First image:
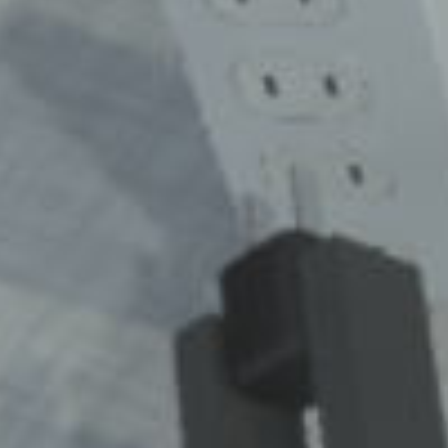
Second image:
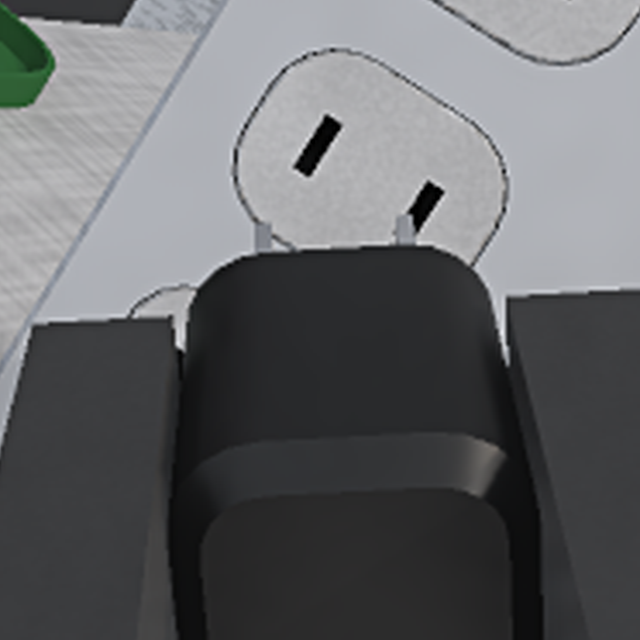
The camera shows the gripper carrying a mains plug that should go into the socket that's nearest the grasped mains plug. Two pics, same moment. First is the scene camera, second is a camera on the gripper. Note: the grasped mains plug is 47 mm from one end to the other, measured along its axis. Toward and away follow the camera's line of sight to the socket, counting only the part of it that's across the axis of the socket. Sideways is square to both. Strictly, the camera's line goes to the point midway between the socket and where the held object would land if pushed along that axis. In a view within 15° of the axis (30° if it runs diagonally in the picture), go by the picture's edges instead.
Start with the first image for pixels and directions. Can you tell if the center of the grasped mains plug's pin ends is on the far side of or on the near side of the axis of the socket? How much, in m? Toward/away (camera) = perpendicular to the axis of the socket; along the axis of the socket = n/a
0.0000 m
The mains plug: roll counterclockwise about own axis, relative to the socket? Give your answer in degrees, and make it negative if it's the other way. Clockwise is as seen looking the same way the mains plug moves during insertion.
34
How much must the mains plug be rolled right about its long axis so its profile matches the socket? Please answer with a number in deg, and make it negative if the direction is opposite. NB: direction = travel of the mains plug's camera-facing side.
34
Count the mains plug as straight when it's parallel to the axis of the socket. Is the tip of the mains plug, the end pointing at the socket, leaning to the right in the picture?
No
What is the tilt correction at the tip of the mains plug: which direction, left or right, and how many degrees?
Right, 16°
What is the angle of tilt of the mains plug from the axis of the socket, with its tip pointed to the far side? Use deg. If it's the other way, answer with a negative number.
-1
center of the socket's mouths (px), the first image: (300, 86)
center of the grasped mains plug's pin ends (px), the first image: (279, 182)
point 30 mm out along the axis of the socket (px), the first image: (275, 201)
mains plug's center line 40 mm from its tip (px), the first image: (300, 351)
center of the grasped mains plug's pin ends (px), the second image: (335, 248)
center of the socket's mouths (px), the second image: (368, 179)
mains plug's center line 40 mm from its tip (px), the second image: (354, 543)
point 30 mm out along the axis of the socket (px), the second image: (327, 264)
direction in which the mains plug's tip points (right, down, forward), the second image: [0.01, -0.31, 0.95]
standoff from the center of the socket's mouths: 0.0252 m
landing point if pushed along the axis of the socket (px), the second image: (368, 178)
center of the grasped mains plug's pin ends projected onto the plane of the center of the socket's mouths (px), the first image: (300, 86)
